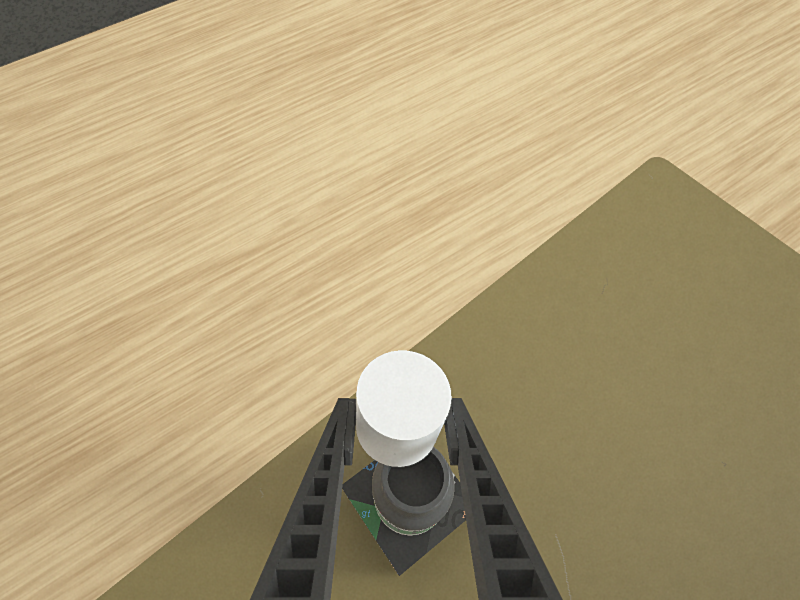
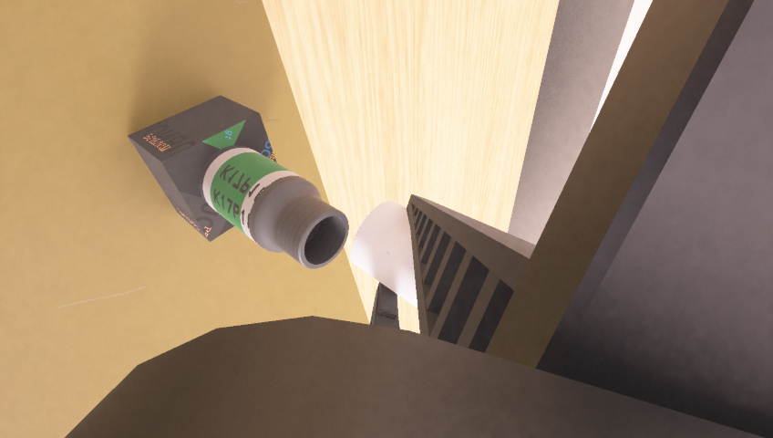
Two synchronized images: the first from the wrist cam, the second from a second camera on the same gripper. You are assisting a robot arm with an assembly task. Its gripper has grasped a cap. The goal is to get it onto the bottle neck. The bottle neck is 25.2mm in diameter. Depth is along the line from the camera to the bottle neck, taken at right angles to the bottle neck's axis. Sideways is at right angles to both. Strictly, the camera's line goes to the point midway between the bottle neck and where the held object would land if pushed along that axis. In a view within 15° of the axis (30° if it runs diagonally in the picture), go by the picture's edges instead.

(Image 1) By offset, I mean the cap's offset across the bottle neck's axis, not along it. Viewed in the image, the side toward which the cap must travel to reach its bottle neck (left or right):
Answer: Right
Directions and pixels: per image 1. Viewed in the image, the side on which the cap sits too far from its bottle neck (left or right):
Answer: Left
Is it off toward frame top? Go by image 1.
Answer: Yes
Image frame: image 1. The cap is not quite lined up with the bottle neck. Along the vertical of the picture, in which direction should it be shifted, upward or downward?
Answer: Downward
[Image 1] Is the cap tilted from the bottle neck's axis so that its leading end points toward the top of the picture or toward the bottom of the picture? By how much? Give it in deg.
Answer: 6° down
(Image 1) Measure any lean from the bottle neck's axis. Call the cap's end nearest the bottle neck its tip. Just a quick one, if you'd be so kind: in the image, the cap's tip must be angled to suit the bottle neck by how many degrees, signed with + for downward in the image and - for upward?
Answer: -6°
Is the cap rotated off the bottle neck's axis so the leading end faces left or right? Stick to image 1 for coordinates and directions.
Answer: left
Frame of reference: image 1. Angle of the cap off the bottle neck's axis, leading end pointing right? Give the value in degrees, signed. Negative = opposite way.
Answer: -4
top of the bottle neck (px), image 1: (415, 476)
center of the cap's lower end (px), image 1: (397, 425)
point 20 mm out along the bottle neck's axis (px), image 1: (418, 466)
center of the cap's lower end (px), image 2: (375, 233)
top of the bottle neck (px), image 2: (326, 240)
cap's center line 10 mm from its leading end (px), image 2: (395, 245)
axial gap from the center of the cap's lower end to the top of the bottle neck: 9.8 mm
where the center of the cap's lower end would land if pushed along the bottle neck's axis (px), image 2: (358, 223)
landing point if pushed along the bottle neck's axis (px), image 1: (396, 431)
